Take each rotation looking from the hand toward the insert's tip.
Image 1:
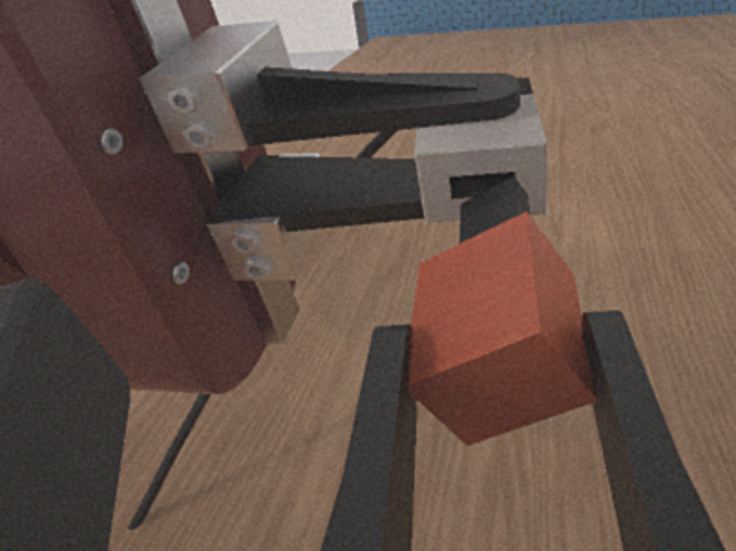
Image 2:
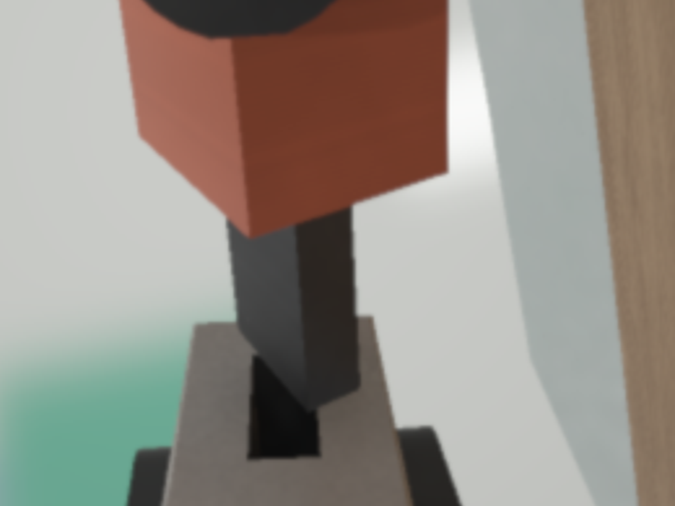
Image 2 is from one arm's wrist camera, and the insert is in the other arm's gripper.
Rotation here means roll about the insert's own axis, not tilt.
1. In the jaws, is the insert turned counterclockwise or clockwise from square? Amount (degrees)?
28 degrees counterclockwise
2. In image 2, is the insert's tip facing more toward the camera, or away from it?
away
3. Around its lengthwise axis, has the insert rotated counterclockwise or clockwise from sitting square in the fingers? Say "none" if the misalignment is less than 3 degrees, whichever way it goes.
counterclockwise
